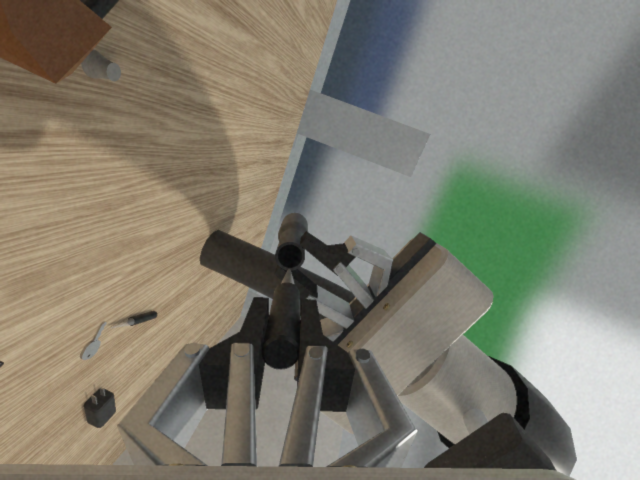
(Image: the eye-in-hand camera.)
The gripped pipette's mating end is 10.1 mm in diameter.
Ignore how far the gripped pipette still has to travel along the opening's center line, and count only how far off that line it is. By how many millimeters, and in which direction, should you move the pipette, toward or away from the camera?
8.7 mm toward the camera

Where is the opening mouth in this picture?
(290, 256)

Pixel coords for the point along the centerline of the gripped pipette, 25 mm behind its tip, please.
(287, 284)

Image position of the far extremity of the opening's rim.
(288, 267)

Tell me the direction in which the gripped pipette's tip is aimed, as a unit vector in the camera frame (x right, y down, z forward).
[-0.07, -0.20, 0.98]

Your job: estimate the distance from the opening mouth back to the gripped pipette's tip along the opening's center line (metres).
0.0021

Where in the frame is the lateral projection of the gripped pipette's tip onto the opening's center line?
(290, 257)

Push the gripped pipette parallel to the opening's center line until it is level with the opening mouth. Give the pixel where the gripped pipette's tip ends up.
(289, 269)
